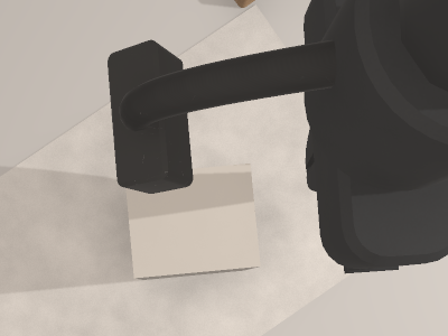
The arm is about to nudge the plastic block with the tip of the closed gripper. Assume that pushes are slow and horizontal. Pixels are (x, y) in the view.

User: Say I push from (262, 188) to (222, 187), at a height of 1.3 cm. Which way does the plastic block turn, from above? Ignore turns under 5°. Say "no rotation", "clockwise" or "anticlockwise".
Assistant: anticlockwise
